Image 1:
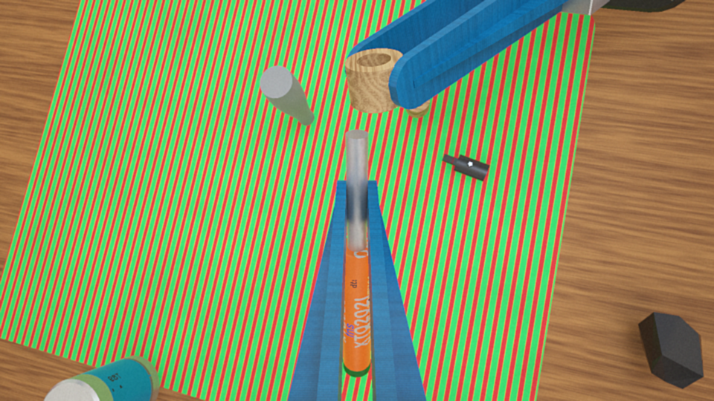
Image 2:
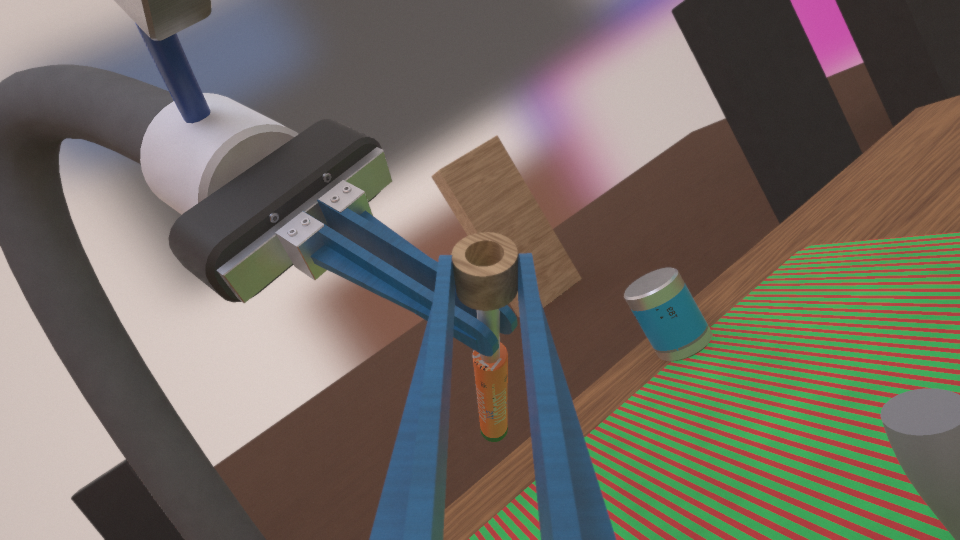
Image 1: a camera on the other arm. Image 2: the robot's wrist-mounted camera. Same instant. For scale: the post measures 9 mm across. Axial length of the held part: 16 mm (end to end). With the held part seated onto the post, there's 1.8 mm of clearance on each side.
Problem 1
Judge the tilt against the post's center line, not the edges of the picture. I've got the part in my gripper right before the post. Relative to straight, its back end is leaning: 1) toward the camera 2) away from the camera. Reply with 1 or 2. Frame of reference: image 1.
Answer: 1
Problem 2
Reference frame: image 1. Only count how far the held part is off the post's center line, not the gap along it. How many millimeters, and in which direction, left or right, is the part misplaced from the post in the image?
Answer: 7.8 mm, right
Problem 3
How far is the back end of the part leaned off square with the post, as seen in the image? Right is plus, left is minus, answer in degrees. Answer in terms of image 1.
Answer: -7°
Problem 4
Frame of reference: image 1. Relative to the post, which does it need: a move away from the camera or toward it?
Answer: toward
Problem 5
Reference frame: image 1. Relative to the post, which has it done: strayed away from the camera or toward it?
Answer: away
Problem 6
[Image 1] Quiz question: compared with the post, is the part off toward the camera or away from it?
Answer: Away from it
